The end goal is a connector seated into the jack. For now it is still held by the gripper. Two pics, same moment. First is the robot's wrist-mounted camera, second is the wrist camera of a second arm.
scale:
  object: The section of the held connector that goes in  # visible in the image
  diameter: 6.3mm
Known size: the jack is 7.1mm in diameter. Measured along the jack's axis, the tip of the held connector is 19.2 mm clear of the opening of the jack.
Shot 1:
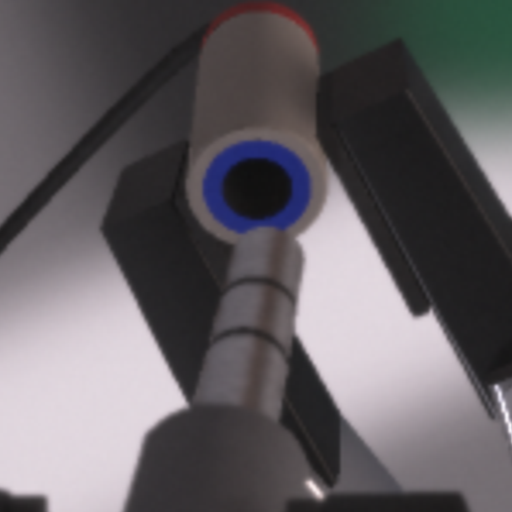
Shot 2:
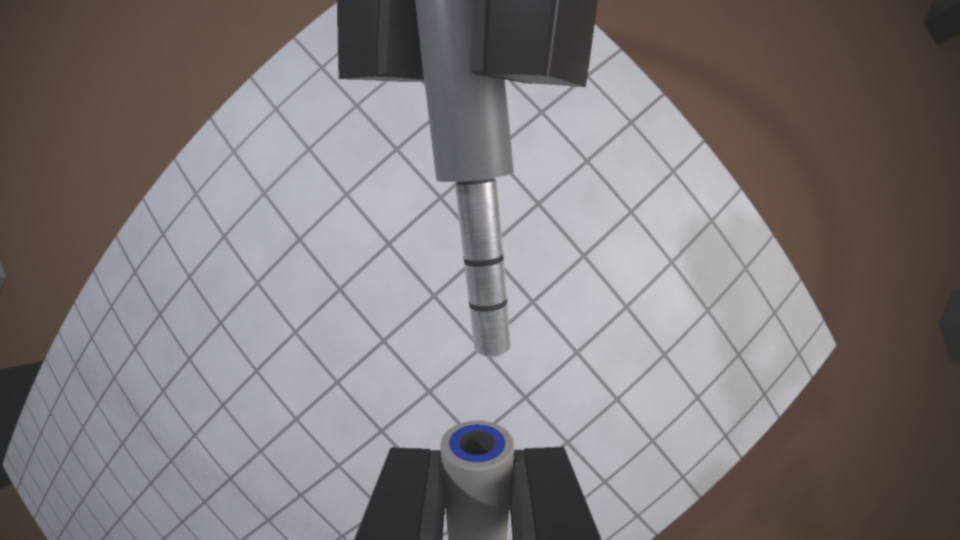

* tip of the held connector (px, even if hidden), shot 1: (269, 252)
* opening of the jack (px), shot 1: (257, 188)
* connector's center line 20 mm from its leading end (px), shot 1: (241, 387)
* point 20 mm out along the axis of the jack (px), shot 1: (255, 294)
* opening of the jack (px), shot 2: (477, 442)
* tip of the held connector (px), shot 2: (493, 351)
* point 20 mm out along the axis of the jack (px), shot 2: (476, 355)
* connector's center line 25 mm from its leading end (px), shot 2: (478, 207)
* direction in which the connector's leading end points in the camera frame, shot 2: [0.10, 0.94, 0.33]
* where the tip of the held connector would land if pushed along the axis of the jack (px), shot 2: (491, 432)
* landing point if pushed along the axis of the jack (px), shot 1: (269, 155)
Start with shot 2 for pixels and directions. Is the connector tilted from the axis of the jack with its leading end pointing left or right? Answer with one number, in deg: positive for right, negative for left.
6
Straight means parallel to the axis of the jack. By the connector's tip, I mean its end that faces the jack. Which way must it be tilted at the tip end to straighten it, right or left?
left
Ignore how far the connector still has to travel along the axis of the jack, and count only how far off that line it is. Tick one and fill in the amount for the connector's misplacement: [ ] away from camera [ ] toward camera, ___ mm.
Away from camera, 3 mm
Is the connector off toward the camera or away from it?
away
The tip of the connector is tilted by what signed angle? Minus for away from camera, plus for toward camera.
+2°
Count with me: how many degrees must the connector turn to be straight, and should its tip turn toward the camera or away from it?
2 degrees, away from the camera.
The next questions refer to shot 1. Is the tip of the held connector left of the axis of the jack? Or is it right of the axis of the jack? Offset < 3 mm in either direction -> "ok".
ok
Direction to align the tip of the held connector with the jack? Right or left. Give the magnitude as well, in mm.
1 mm left
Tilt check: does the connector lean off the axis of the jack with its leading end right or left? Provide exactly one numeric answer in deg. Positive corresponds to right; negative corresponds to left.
6
